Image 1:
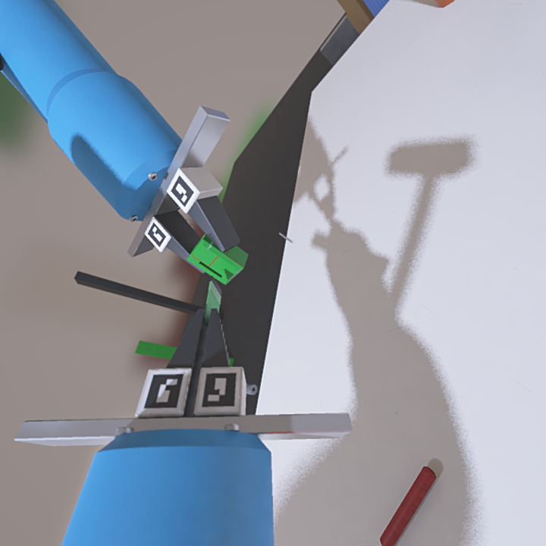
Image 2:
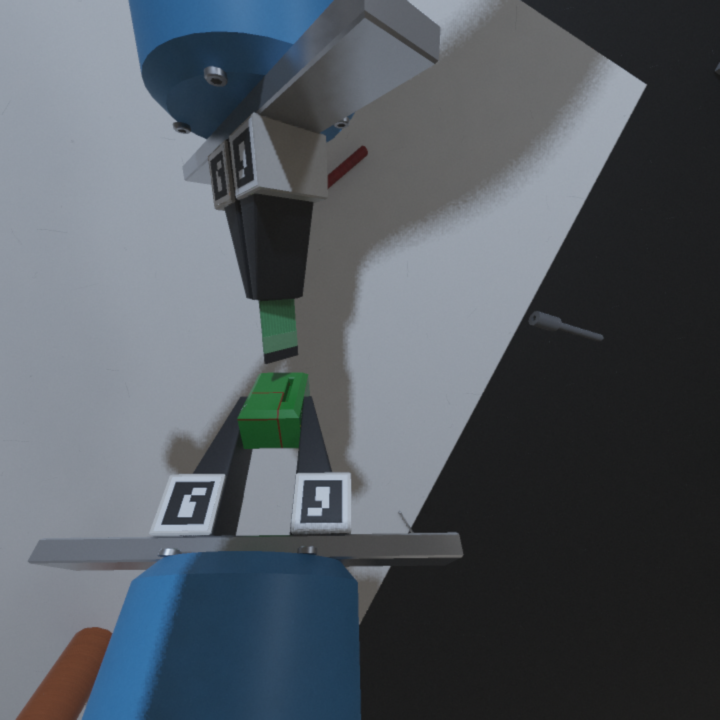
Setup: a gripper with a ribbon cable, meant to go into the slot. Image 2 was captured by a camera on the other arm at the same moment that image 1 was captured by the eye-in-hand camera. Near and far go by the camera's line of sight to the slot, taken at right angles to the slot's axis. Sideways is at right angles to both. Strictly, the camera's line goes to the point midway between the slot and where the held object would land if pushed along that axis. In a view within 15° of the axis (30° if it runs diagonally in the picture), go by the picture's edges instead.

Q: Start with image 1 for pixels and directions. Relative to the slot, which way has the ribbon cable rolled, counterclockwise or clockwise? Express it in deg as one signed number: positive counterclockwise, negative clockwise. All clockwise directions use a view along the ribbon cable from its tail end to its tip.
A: -40
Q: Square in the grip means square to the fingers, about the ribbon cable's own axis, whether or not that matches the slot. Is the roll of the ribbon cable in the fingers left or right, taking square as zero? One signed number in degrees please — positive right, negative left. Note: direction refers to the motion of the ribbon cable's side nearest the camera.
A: -11
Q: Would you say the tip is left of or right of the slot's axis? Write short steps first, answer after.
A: Tip at [216, 284], slot at [211, 270]
Gap along the axis ≈ 9.5 mm
Pushed straight in, it lands at [221, 273]
Its miss has a component of 10.7 px right
Scale that way ≈ 1.63 px/mm
Offset = 10.7 / 1.63 = 6.6 mm
Final answer: Right
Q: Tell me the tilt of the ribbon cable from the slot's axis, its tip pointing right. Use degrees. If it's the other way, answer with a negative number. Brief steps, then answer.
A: Tip at [216, 284]
10 mm back along its center line: [214, 297]
If it were straight, that would be at [211, 296]
The difference has a component of 3.6 px right
At about 1.79 px/mm, that's 3.6 / 1.79 = 2.0 mm
Its tail end leans asin(2.0 / 10) = 12° that way, so its tip points left
Final answer: -12
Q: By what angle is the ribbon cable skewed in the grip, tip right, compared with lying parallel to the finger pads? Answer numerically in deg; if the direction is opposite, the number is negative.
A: 0
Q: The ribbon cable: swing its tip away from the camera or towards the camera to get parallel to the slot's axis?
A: Away
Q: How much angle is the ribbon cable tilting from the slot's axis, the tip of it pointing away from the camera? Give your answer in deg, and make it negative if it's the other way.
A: -2
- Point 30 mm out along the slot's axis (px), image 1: [192, 306]
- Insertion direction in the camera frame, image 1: [0.14, -0.66, 0.73]
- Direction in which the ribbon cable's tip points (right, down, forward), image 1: [-0.02, -0.76, 0.65]
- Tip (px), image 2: [282, 359]
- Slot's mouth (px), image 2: [287, 388]
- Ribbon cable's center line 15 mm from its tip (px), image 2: [278, 320]
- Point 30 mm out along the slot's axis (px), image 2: [279, 313]
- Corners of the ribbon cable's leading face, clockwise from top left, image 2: [264, 363], [296, 354], [298, 355], [266, 364]
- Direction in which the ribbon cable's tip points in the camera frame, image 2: [0.01, 0.95, 0.30]
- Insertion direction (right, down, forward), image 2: [0.00, 0.88, 0.48]
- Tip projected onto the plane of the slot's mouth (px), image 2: [284, 380]
